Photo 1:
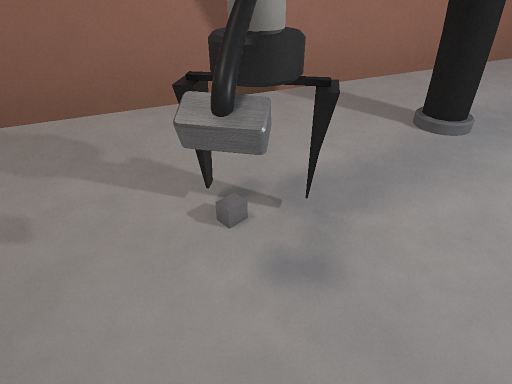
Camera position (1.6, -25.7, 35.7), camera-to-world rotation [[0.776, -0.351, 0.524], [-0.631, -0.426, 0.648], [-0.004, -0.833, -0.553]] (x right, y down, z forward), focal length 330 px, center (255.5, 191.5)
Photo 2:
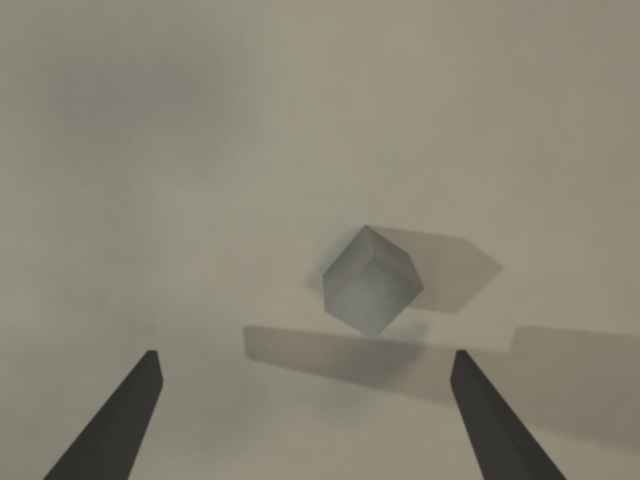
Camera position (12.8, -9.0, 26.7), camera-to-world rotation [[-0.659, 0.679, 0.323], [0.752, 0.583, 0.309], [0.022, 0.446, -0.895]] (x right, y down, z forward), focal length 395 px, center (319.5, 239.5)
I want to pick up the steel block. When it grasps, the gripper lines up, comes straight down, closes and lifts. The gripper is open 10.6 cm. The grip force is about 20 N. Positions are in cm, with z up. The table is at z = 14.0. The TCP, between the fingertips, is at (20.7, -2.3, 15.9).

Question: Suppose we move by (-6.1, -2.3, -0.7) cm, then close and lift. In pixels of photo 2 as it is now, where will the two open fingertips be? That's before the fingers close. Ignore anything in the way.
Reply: (205, 198) and (546, 201)

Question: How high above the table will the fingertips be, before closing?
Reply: 1.3 cm

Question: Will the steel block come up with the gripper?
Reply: No.
